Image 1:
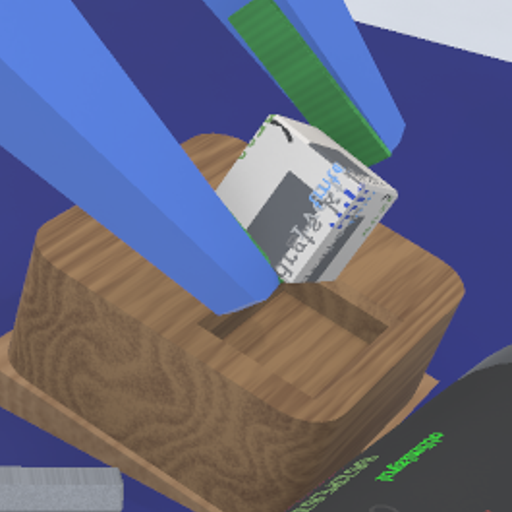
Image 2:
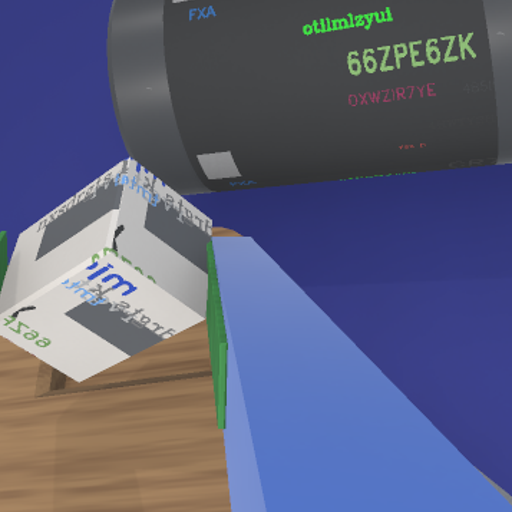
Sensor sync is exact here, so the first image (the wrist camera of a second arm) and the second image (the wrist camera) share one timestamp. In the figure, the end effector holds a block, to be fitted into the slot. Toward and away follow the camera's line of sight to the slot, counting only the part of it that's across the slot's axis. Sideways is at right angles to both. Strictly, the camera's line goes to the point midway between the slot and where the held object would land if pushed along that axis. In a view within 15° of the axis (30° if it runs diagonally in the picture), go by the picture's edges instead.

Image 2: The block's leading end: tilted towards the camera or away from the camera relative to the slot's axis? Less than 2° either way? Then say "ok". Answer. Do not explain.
Towards

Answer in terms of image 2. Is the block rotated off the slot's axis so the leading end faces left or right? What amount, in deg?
16° right

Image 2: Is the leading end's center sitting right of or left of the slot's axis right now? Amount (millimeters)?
5.0 mm right

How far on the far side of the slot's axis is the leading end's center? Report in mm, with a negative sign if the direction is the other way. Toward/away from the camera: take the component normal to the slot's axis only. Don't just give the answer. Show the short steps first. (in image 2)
Image 2: leading end at (148, 303), slot at (126, 320)
Image 1: leading end at (269, 249), slot at (304, 321)
Let g be the gap along the axis, d the offset away from image 2's camera, and s the offset to the right in image 2
s ≈ 5.0 mm
In image 2 it looks -0.3 mm out along the axis: 0.6 g + 0.8 d - 0.02 s = -0.3
In image 1 it looks -10.8 mm across the axis (right is positive): 0.94 d + 0.34 s = -10.8
Solving: g = 17.4 mm, d = -13.3 mm
=> -13.3
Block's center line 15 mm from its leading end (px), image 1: (319, 181)
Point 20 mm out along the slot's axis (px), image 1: (339, 237)
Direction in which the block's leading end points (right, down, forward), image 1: [-0.59, 0.75, 0.29]
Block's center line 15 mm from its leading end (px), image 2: (83, 258)
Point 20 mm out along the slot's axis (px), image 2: (85, 268)
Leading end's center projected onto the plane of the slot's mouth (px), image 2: (182, 348)
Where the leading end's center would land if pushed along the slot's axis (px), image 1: (240, 325)
